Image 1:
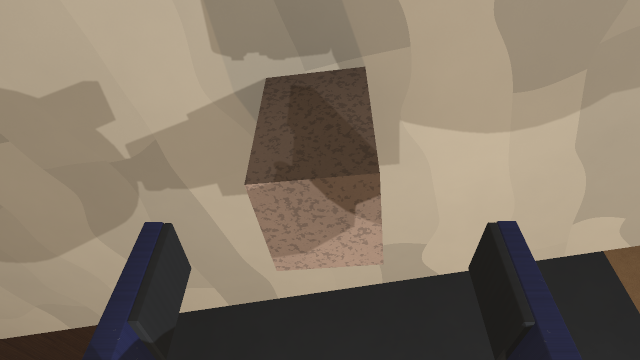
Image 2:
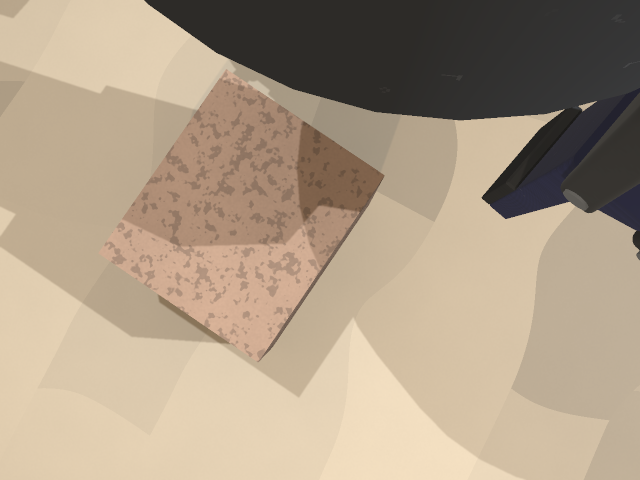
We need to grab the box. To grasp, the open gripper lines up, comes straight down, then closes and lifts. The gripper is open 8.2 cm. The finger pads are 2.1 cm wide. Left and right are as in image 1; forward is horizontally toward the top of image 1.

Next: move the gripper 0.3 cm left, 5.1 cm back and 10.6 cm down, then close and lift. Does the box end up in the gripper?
Yes

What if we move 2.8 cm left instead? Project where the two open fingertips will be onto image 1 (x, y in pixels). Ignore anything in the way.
(83, 245) and (374, 244)

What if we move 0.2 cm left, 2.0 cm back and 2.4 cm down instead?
(208, 225) and (437, 224)
